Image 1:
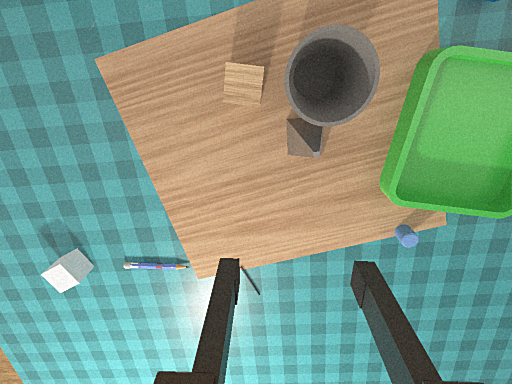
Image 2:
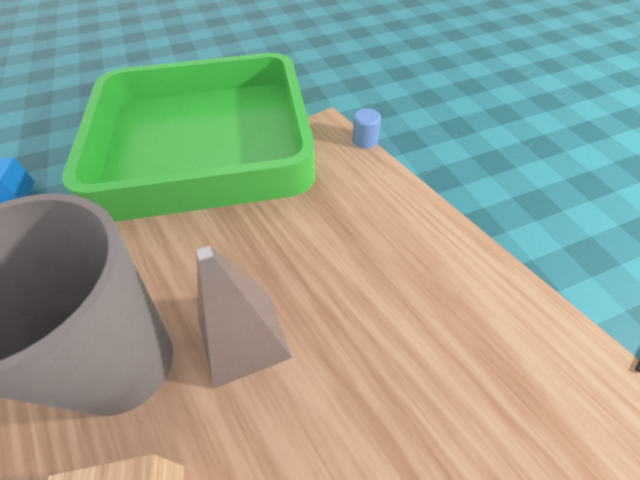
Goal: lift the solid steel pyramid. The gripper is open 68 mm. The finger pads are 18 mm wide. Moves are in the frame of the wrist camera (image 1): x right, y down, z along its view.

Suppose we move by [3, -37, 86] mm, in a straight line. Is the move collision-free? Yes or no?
Yes

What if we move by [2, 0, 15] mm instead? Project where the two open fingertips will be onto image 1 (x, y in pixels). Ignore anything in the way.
[244, 263] and [347, 265]

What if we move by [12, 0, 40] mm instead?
[259, 255] and [350, 257]

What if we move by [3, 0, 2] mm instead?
[244, 269] and [355, 271]

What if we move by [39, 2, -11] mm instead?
[306, 279] and [427, 282]

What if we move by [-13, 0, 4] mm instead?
[219, 268] and [328, 270]

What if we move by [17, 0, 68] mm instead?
[264, 247] and [344, 249]

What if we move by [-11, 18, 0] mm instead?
[222, 299] and [334, 302]

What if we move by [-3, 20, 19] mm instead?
[236, 290] and [337, 293]
